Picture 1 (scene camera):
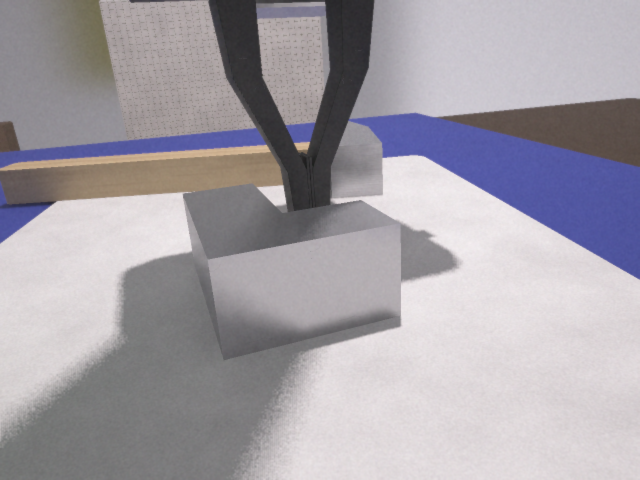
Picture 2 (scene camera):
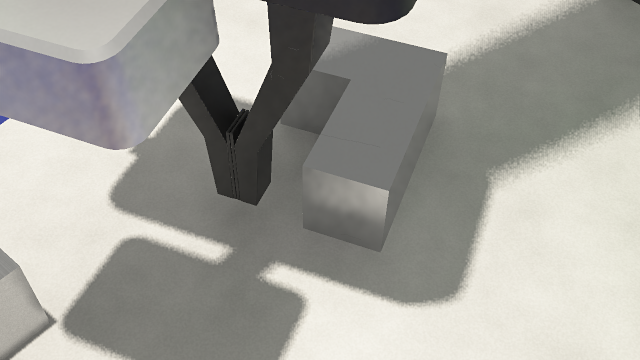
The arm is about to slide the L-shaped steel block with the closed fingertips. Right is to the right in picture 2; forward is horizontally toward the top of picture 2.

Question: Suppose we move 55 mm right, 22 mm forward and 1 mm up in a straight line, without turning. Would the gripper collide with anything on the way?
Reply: Yes
